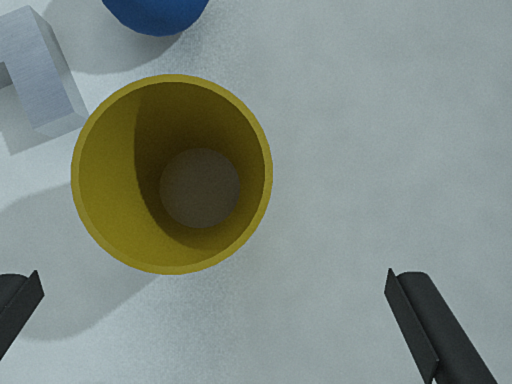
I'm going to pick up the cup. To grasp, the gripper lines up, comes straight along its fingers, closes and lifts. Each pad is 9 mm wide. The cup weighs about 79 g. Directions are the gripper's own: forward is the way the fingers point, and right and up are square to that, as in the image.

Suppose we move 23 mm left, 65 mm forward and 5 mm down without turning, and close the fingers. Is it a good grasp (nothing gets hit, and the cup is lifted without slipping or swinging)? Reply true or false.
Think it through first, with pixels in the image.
Open fingertips: [60, 196] and [287, 196]
Their height above the table: 90 mm
Way in: clear.
The fingers overlap it by 12 mm from their tips.
Width at the pads: 83 mm
Once gripped, the pads press on it about 10° from head-on.
Weight: about 79 g
Center of mass: [190, 182]
The pads can hold that.
Answer: true

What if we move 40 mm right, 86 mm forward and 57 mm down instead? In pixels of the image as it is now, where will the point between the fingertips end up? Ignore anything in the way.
[302, 260]

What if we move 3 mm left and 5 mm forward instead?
[206, 270]

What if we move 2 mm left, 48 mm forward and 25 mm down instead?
[222, 253]

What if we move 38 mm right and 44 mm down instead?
[331, 381]

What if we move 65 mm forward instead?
[226, 185]

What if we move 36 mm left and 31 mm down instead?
[107, 357]

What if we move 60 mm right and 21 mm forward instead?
[394, 240]

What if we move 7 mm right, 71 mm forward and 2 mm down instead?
[243, 183]
